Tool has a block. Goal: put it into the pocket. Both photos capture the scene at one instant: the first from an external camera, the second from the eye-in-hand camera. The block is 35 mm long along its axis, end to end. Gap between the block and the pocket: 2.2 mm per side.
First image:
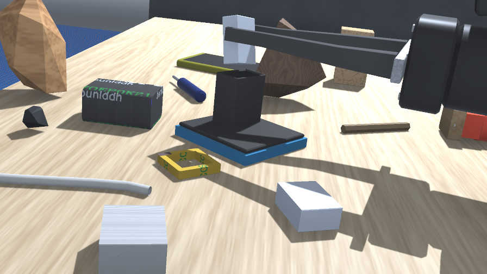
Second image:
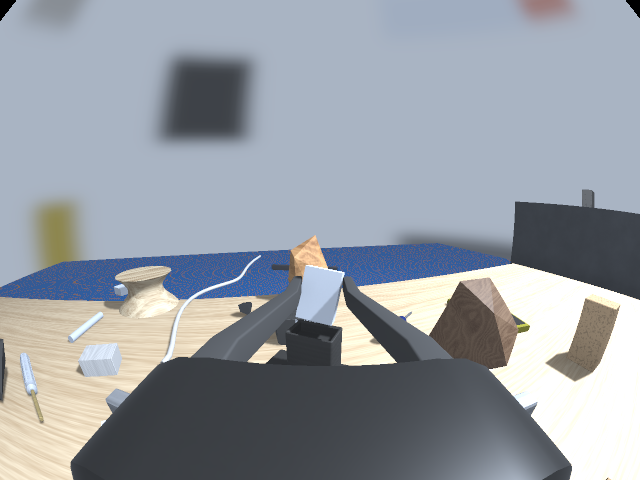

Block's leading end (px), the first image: [239, 64]
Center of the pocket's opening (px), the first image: [241, 73]
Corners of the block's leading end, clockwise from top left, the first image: [223, 64], [238, 63], [255, 64], [241, 65]
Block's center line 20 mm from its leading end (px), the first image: [239, 37]
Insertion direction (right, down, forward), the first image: [-0.10, 0.94, 0.33]
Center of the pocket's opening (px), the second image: [314, 329]
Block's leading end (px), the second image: [315, 319]
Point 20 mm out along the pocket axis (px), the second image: [314, 302]
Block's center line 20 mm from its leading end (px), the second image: [321, 290]
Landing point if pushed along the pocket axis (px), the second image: [315, 328]
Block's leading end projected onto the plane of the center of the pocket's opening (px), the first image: [239, 72]

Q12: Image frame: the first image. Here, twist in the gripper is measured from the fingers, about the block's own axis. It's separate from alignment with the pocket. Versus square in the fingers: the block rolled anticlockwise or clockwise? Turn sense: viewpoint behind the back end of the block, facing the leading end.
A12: Clockwise

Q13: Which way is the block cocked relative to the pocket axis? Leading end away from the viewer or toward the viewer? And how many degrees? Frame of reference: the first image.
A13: 15° toward

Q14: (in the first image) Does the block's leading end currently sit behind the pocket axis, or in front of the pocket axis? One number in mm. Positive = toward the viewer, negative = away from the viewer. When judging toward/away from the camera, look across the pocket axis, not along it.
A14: -1.4

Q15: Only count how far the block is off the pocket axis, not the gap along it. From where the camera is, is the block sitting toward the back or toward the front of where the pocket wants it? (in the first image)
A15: back

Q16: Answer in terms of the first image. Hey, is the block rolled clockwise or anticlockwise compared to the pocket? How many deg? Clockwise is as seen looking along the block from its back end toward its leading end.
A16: 10° anticlockwise

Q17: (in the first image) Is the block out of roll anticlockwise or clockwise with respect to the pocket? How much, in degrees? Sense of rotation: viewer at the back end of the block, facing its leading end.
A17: 10° anticlockwise

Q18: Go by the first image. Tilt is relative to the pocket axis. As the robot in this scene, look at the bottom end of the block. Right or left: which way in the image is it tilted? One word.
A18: right

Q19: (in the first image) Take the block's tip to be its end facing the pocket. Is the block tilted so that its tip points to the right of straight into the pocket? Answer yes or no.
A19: yes

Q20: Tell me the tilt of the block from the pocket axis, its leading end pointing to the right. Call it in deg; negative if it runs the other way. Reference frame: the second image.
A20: -12
